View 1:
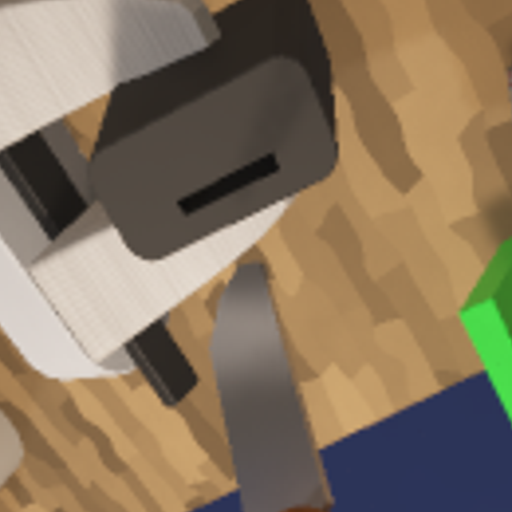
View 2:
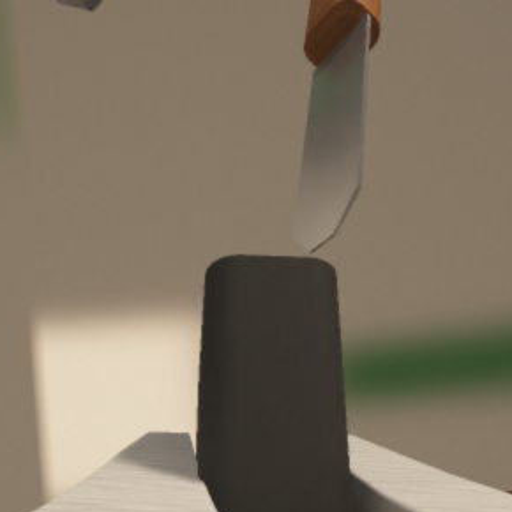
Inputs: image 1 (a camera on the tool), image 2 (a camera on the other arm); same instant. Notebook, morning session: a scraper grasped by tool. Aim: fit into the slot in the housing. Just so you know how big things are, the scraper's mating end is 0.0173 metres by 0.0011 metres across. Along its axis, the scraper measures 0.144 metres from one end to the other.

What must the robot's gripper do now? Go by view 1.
Tilt the scraper's back end 10° left and 3° toward the camera, pivoting on its tip. Twist it 33° clockwise, as seen from its back end. Shift the scraper 1.7 mm left and 8.5 mm toward the camera. Then guide it straight in.
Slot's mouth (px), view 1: (228, 185)
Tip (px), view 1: (230, 282)
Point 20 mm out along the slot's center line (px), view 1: (223, 234)
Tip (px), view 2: (322, 243)
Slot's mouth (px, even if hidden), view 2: (278, 334)
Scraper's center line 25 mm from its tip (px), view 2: (330, 157)
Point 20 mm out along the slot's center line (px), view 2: (276, 244)
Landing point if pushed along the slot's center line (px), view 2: (327, 326)
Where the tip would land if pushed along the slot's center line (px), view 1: (233, 236)
